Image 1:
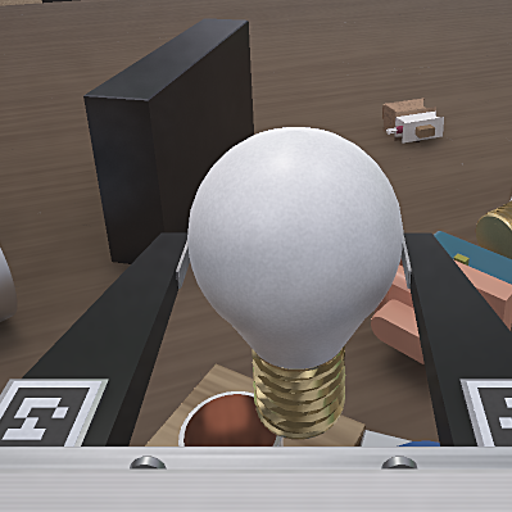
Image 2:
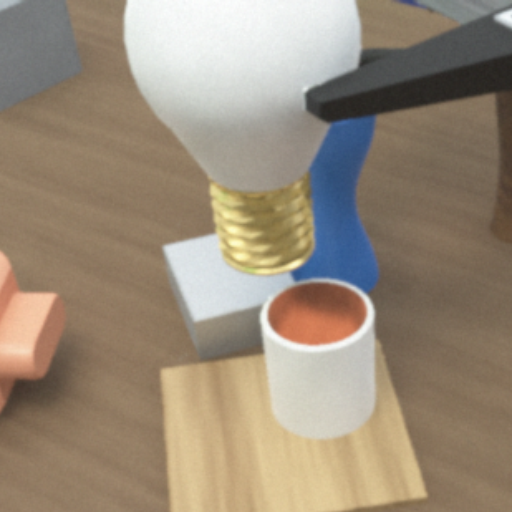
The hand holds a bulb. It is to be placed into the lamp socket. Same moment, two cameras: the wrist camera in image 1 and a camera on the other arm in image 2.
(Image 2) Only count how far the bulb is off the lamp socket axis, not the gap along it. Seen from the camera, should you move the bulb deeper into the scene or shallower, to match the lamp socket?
Shallower
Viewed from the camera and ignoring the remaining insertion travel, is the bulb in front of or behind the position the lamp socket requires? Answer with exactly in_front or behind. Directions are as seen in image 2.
behind
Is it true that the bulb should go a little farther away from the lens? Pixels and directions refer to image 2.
No
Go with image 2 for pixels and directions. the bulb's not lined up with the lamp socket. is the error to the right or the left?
to the left
